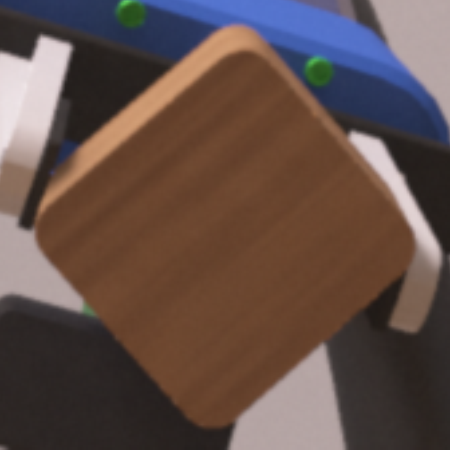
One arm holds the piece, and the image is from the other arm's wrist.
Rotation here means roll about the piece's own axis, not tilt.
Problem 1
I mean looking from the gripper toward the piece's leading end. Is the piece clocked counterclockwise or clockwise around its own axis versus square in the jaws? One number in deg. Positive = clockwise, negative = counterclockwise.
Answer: -31
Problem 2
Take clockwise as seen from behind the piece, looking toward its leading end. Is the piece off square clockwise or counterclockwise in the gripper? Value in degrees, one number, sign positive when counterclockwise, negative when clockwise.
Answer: 31
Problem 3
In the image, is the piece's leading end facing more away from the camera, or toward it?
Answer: Toward
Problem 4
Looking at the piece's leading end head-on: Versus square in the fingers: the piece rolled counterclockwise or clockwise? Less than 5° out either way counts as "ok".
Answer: Clockwise
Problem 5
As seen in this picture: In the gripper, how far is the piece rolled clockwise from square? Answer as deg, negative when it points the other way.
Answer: 31
